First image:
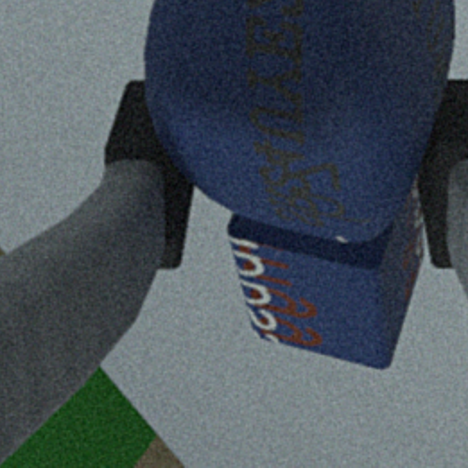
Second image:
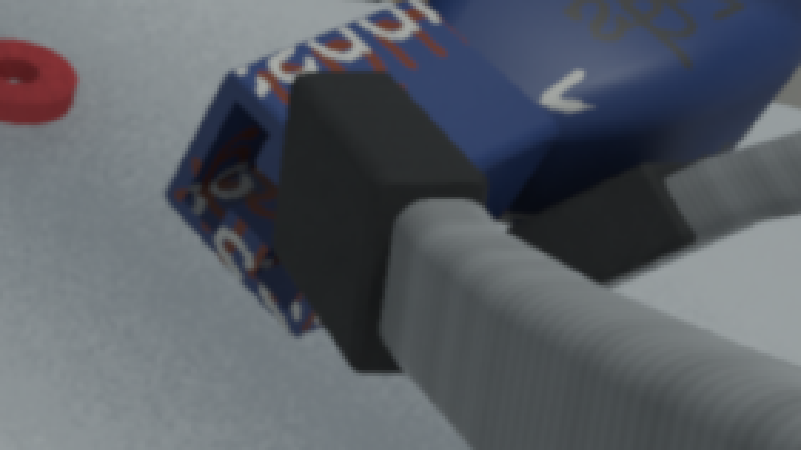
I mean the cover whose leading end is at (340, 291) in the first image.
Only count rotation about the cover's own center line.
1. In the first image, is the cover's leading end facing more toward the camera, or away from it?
Away
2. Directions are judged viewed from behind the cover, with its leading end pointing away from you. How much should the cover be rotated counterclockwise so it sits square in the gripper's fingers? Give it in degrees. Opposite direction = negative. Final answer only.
+18.5
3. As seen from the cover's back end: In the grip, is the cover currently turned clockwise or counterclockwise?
Clockwise
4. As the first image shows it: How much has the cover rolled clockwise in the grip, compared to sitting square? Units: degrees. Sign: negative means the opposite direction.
+18.5
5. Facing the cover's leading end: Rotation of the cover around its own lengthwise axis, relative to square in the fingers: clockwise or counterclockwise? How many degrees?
18.5 degrees counterclockwise
